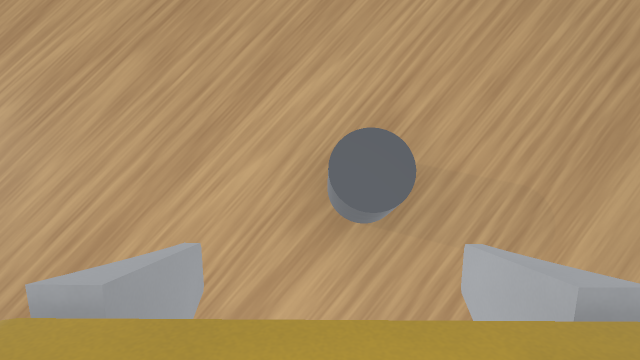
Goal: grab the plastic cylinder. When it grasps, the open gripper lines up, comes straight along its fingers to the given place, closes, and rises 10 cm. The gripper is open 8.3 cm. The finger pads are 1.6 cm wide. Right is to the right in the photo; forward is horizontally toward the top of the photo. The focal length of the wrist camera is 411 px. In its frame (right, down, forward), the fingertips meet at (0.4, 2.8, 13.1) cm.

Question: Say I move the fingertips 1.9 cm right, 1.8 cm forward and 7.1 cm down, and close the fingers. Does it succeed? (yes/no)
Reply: no

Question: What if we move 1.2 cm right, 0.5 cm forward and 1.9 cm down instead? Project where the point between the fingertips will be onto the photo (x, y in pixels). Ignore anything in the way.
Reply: (363, 253)

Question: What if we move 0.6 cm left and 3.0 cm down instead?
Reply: (314, 267)
